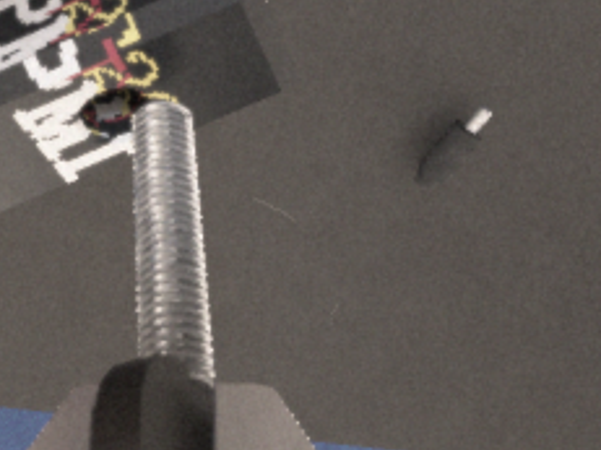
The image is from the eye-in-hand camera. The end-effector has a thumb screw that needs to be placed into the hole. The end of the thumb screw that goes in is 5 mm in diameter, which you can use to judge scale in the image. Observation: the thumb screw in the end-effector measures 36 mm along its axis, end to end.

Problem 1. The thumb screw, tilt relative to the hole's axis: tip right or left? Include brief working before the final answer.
Tip at (161, 119)
20 mm back along its center line: (175, 351)
If it were straight, that would be at (219, 339)
The difference has a component of 46.1 px left
At about 15.54 px/mm, that's 46.1 / 15.54 = 3.0 mm
Its rear end leans asin(3.0 / 20) = 9° that way, so its tip points right
Answer: Right
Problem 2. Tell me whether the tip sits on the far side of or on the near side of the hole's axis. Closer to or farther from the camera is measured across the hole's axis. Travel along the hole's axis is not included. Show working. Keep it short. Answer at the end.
Tip at (161, 119), hole at (116, 116)
Gap along the axis ≈ 3.3 mm
Pushed straight in, it lands at (154, 91)
Its miss has a component of 15.4 px to the near side
Scale that way ≈ 8.45 px/mm
Offset = 15.4 / 8.45 = 1.8 mm
Answer: Near side
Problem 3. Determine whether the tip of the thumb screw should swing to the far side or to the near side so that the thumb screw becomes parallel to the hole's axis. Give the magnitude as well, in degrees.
Far side, 1 degree
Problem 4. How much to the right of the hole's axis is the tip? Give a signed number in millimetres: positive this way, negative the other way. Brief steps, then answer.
Tip at (161, 119), hole at (116, 116)
Gap along the axis ≈ 3.3 mm
Pushed straight in, it lands at (154, 91)
Its miss has a component of 42.9 px right
Scale that way ≈ 12.13 px/mm
Offset = 42.9 / 12.13 = 3.5 mm
Answer: 3.5
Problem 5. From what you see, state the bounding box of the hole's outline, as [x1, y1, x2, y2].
[82, 91, 150, 140]
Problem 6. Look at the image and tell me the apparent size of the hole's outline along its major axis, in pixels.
69 px
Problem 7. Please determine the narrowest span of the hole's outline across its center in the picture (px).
47 px
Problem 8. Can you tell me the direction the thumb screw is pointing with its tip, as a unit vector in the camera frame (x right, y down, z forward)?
[-0.08, -0.71, 0.69]
